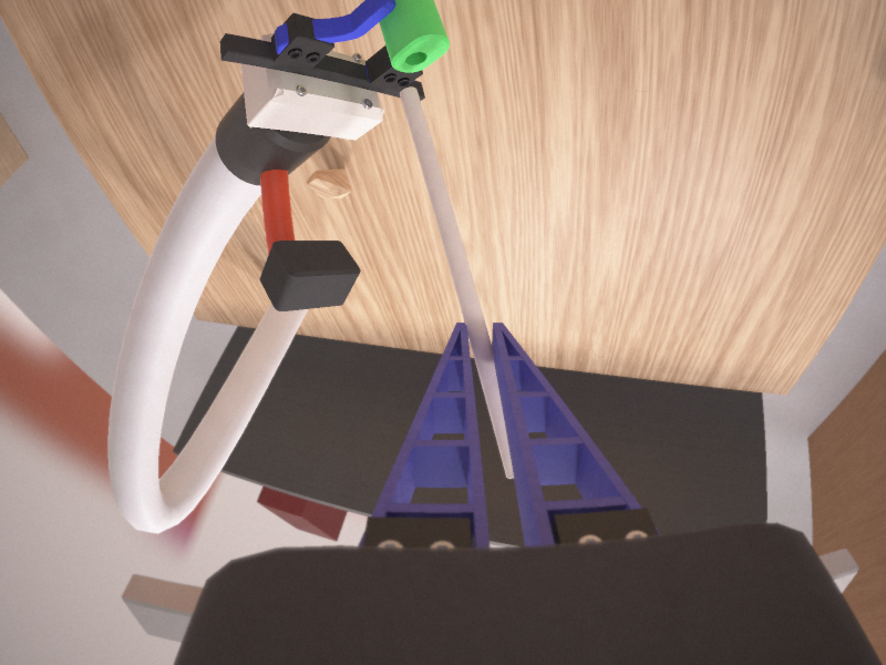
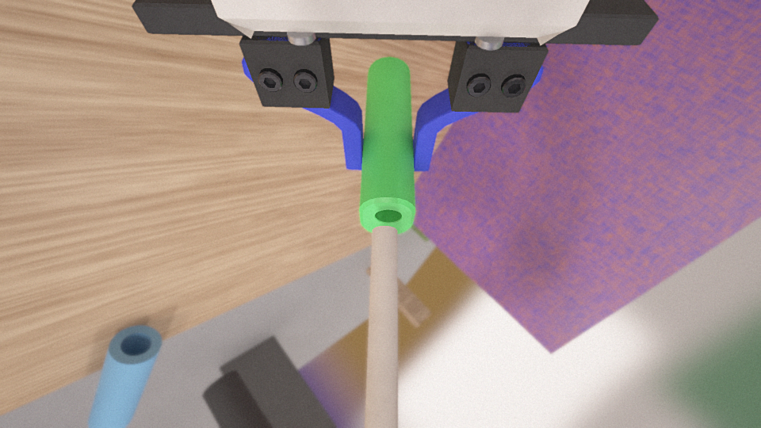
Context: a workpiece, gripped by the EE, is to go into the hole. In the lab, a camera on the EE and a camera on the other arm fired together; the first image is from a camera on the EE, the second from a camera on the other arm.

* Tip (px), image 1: [408, 92]
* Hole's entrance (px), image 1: [416, 59]
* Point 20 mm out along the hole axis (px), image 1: [431, 105]
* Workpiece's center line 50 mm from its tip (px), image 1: [445, 219]
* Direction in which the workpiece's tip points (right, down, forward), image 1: [-0.26, -0.96, 0.06]
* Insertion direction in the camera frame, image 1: [-0.26, -0.96, 0.06]
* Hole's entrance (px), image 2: [388, 216]
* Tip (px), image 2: [384, 231]
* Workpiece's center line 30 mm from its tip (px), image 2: [382, 364]
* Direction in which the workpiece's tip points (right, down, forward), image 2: [0.02, -0.88, 0.48]
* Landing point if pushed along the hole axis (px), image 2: [385, 201]
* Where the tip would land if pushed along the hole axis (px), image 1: [402, 72]

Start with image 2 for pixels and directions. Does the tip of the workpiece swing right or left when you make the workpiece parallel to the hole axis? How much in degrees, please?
0°

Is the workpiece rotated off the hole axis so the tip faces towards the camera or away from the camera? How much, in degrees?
0°

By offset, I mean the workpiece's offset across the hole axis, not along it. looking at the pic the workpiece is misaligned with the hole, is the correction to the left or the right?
to the right

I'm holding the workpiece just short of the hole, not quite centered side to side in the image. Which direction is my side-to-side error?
Leftward.

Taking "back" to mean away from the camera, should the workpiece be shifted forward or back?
back

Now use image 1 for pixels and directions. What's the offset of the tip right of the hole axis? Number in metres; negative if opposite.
-0.0061

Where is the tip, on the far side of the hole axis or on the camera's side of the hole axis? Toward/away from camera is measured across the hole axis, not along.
Far side

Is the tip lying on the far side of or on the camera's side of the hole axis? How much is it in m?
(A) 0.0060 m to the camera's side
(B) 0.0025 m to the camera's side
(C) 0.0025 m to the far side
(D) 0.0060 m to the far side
D
